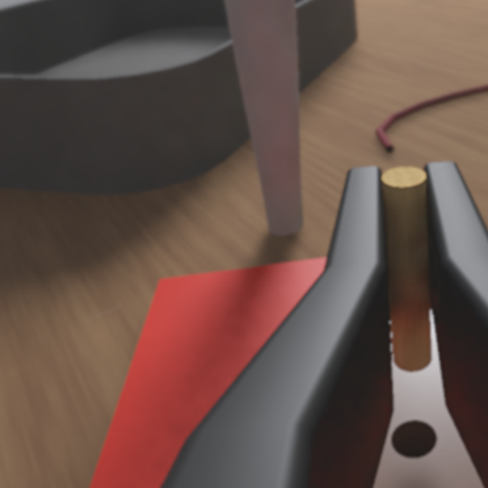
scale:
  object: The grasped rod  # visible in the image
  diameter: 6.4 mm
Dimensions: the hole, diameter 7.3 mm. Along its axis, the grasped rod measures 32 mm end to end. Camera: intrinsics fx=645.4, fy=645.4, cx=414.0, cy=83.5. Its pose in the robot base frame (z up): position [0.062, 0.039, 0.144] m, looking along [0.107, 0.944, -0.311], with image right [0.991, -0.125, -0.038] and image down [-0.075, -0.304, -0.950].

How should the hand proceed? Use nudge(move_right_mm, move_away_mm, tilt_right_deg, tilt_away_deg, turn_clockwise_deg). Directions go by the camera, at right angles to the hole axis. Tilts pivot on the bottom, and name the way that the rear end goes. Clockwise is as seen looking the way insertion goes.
nudge(-0.4, -5.9, 0, 0, 0)

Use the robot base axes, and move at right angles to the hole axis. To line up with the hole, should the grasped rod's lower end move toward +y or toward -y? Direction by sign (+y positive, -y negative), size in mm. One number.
-5.9

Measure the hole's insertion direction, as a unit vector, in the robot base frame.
[0.00, 0.00, -1.00]

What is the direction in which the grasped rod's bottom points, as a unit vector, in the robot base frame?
[0.00, 0.00, -1.00]

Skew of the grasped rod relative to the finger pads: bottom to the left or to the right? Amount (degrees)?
0 degrees
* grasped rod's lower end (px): (412, 357)
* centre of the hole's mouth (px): (414, 438)
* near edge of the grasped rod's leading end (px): (413, 372)
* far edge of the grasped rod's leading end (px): (411, 343)
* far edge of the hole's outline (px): (413, 419)
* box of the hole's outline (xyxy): [390, 419, 437, 458]
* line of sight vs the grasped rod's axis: 49 degrees
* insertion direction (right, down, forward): [0.04, 0.95, 0.31]
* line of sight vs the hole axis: 43 degrees
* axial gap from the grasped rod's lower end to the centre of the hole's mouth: 10.2 mm
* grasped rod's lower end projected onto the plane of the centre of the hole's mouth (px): (415, 408)
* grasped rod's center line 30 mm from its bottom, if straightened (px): (404, 188)
